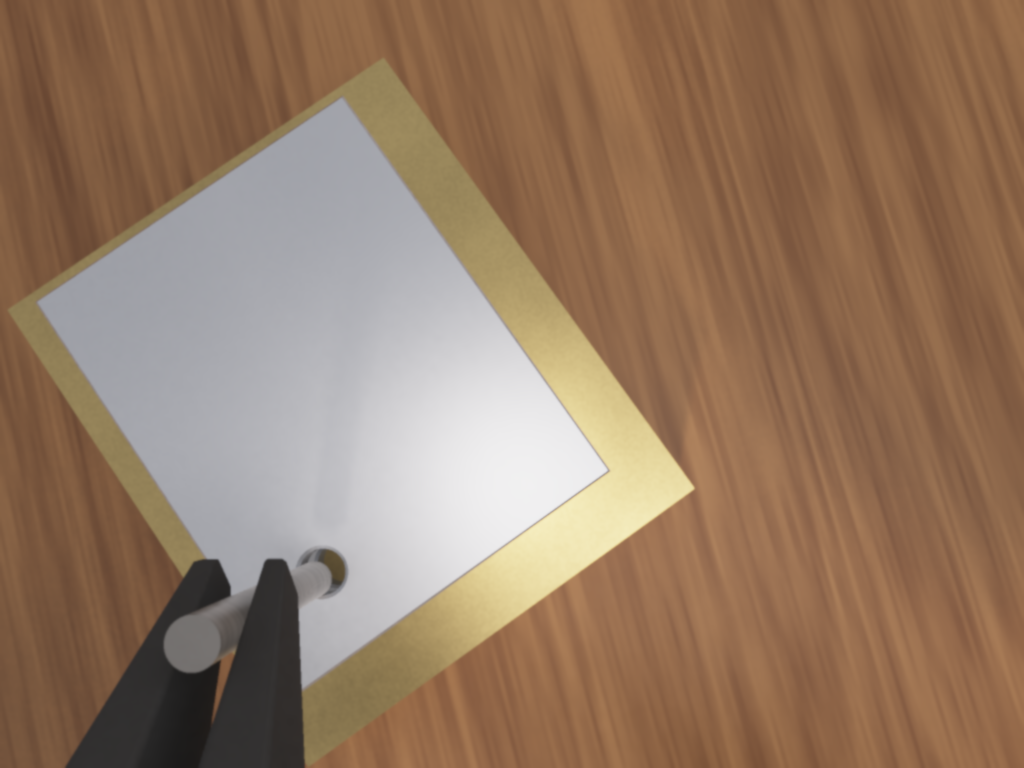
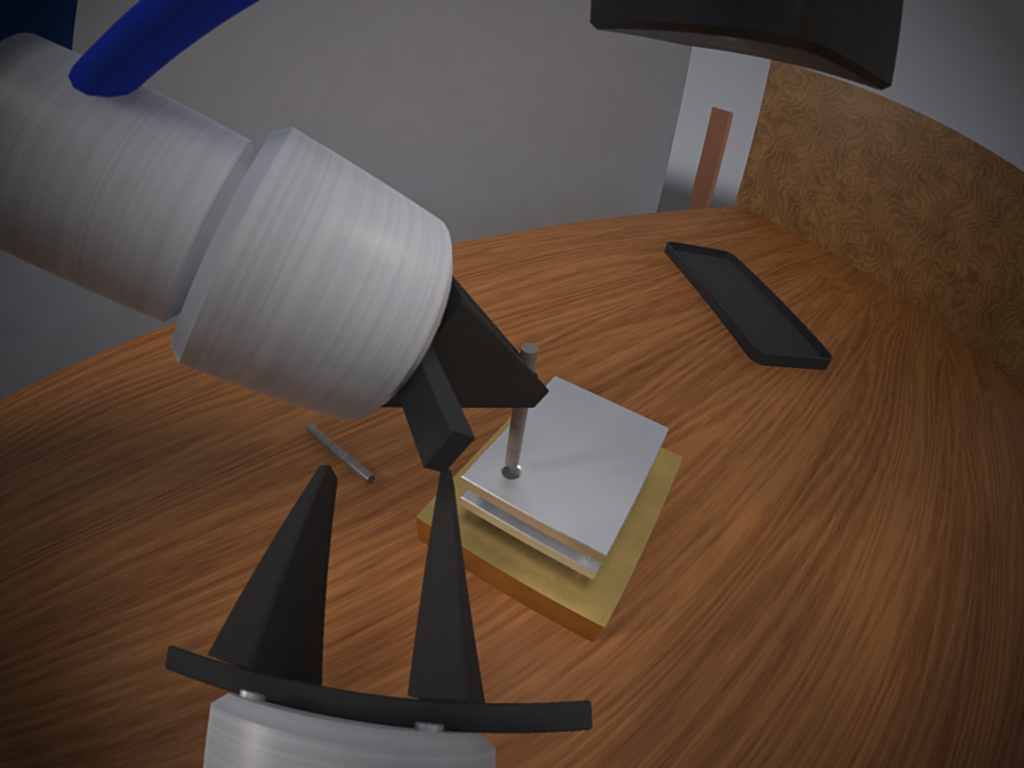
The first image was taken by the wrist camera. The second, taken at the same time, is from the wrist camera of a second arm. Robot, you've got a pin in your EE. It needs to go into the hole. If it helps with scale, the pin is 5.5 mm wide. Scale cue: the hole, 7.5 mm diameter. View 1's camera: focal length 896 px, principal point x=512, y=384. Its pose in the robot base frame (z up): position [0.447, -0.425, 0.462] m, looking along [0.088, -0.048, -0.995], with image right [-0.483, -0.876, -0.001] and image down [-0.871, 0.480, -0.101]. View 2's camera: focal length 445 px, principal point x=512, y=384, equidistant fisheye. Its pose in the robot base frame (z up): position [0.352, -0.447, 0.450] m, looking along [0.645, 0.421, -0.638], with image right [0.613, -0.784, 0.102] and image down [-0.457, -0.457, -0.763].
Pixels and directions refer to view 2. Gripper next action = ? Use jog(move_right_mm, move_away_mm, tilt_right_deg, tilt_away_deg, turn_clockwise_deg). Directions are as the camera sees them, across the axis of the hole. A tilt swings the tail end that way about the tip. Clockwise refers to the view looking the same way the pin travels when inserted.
jog(0.4, 0.3, 0, 0, 0)
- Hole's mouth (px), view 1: x=321, y=572
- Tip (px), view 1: x=314, y=579
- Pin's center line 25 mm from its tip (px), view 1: x=271, y=601
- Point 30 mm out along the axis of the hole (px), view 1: x=272, y=597
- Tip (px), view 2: x=511, y=462
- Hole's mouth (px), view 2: x=511, y=471
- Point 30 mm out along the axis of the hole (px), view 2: x=520, y=416
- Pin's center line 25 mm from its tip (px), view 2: x=519, y=415
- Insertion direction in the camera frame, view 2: [-0.10, 0.76, 0.64]
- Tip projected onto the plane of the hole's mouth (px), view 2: x=510, y=471
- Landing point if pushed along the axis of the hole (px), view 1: x=321, y=575
